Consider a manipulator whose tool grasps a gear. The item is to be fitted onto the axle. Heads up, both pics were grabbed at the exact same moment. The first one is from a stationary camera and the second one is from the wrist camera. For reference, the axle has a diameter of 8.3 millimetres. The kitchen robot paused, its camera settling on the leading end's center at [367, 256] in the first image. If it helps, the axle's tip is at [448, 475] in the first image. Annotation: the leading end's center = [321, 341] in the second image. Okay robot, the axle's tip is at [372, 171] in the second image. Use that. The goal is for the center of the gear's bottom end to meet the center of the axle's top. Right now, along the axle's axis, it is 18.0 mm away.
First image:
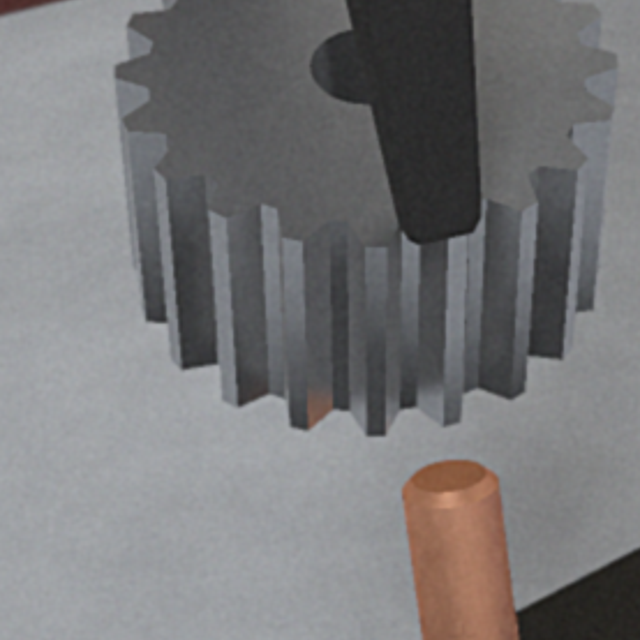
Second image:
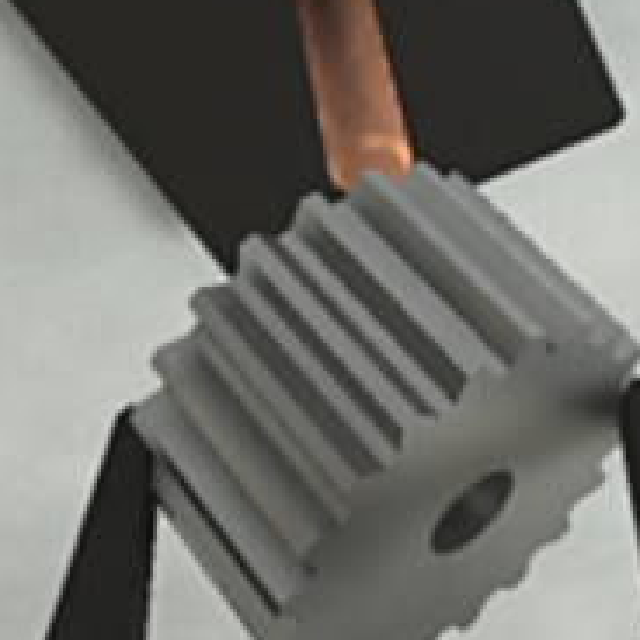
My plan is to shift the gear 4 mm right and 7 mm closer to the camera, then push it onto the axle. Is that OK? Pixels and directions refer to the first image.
Not yet. Swing the gear's rear end 6° left and 27° farther from the camera, pivoting on its leading end. Then make that move, and guide it straight on.
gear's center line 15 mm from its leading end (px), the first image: [367, 127]
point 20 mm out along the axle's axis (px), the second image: [408, 329]
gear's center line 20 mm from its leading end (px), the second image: [460, 498]
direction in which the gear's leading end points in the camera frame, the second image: [-0.62, -0.53, 0.58]
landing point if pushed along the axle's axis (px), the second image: [297, 198]
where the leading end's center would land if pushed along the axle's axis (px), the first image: [394, 449]
